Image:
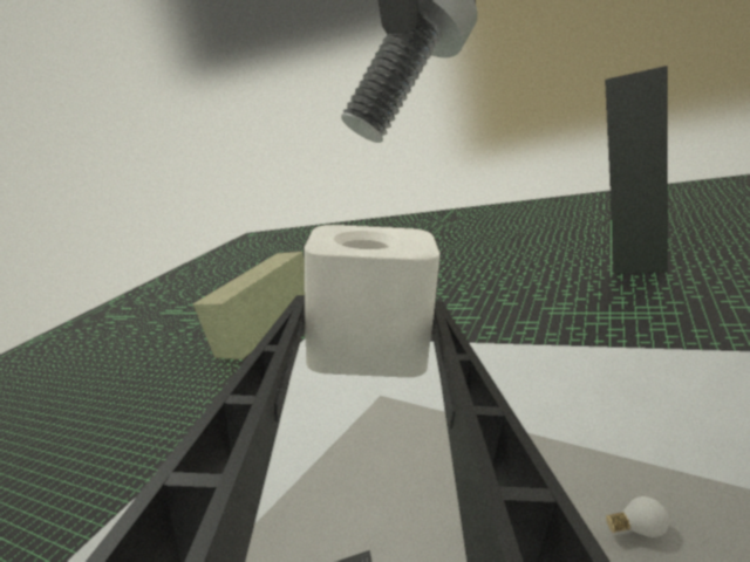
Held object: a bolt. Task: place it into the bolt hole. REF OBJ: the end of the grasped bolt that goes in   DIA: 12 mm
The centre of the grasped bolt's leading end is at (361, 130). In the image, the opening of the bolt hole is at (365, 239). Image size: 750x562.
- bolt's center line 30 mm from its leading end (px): (423, 20)
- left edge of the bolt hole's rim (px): (341, 238)
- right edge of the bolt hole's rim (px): (390, 240)
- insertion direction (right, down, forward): [-0.05, 0.93, 0.37]
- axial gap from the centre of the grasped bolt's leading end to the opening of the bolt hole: 27 mm
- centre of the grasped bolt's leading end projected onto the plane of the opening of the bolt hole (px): (357, 237)
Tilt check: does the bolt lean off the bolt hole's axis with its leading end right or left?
left
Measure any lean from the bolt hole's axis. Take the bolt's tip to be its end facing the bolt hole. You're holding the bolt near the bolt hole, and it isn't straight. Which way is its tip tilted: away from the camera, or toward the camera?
toward
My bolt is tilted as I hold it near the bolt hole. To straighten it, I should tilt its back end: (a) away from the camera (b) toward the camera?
b
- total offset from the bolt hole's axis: 3 mm
